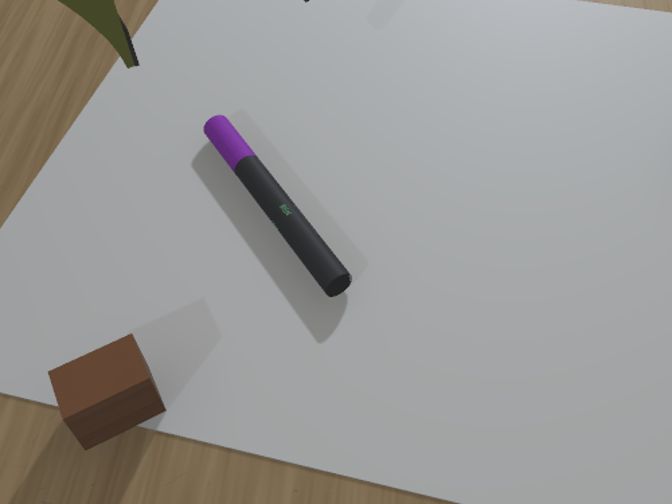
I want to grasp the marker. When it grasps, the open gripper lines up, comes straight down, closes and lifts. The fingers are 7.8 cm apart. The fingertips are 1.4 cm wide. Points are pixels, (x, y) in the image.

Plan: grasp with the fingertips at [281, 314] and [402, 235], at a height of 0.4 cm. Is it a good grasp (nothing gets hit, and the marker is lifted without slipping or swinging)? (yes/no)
yes
